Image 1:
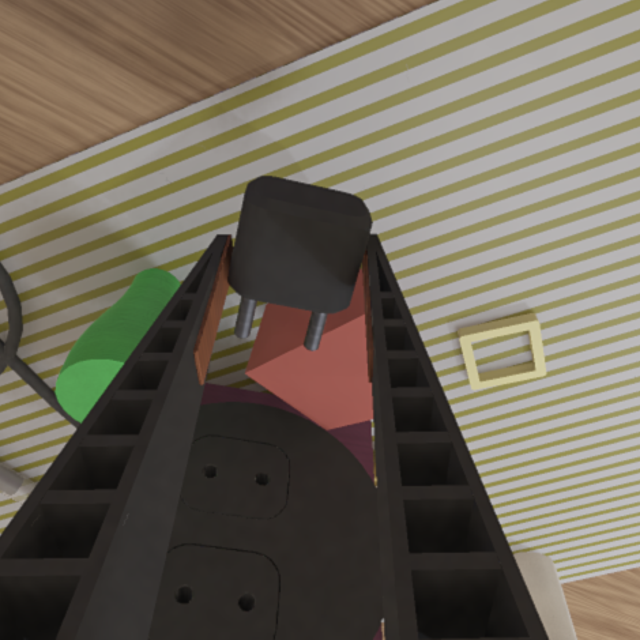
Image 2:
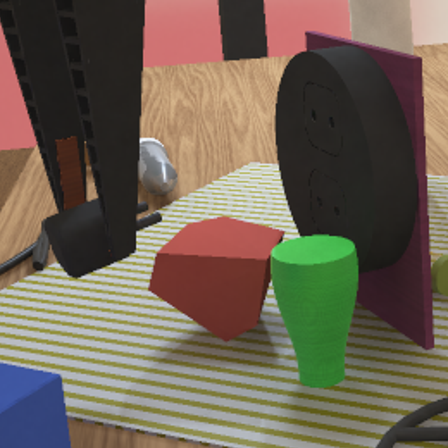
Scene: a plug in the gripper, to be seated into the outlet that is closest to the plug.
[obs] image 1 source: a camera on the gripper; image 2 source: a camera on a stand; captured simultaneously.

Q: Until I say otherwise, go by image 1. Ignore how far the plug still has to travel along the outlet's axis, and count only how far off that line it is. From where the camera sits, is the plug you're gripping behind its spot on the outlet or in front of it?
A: In front
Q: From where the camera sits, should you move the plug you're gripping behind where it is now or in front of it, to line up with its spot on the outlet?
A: Behind
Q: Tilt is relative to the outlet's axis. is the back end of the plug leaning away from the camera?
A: yes
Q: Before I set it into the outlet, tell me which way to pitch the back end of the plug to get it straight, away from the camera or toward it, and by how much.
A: Toward the camera by 11°
